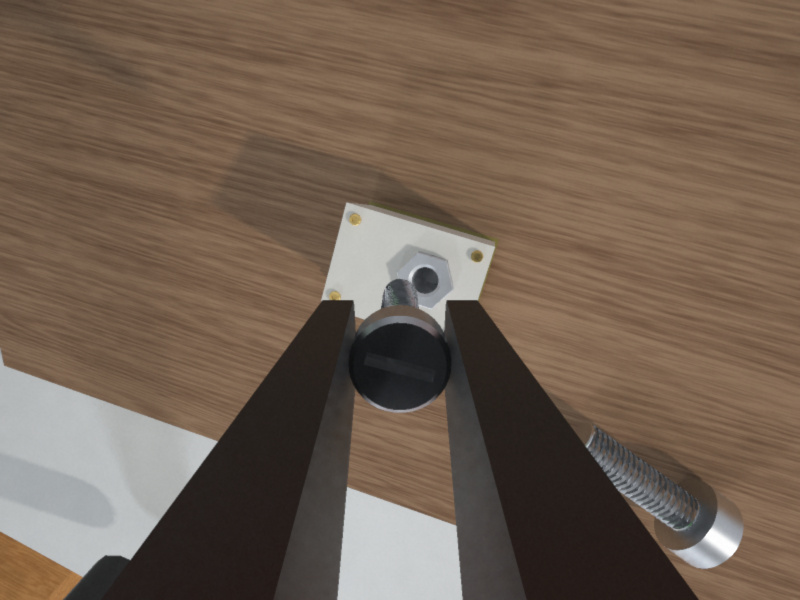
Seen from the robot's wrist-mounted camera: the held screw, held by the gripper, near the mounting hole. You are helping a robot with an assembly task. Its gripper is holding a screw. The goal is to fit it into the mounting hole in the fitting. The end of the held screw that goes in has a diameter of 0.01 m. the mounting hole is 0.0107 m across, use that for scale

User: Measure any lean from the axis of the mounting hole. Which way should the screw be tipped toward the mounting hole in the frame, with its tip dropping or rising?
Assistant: dropping
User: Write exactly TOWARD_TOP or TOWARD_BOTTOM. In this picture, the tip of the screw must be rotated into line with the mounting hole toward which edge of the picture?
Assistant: TOWARD_BOTTOM
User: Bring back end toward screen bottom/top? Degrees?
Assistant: Toward screen top, 4.8°
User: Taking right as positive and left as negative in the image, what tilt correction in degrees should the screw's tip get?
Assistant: 10.3°
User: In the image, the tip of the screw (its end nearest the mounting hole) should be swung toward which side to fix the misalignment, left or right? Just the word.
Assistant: right
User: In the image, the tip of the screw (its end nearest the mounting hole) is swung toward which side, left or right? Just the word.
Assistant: left
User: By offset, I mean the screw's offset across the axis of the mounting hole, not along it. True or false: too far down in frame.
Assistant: False
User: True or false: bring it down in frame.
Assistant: True
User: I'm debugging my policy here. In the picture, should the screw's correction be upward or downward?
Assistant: Downward
